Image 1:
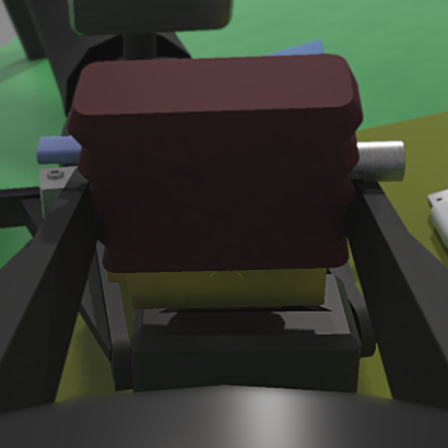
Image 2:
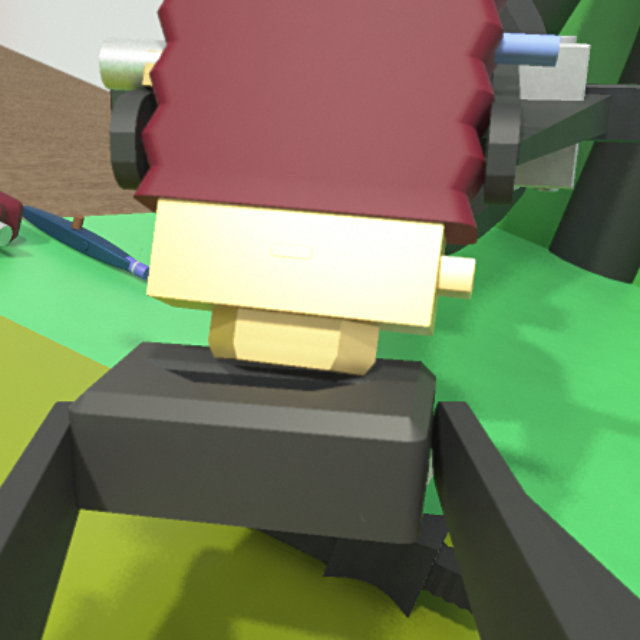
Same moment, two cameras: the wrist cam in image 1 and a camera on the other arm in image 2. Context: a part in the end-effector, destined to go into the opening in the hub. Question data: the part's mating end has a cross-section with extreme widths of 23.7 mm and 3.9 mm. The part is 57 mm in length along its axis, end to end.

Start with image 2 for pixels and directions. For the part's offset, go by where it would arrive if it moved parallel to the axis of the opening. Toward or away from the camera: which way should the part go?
Toward the camera
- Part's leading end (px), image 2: [285, 365]
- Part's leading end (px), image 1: [230, 302]
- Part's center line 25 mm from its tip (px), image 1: [223, 222]
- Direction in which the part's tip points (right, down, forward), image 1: [0.05, 0.69, 0.72]

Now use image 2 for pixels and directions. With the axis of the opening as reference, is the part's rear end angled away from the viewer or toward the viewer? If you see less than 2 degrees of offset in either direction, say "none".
Away

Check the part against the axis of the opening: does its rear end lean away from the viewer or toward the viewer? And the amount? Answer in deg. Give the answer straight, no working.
21 degrees away

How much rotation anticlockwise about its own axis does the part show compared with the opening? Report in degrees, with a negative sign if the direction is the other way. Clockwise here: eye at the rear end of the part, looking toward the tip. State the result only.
-2

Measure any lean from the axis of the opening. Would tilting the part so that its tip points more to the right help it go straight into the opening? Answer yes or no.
yes
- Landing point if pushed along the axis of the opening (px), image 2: [285, 373]
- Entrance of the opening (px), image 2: [258, 376]
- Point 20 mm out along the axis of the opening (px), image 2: [260, 227]
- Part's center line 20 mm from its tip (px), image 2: [304, 218]
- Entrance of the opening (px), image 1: [244, 300]
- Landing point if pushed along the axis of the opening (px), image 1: [230, 307]
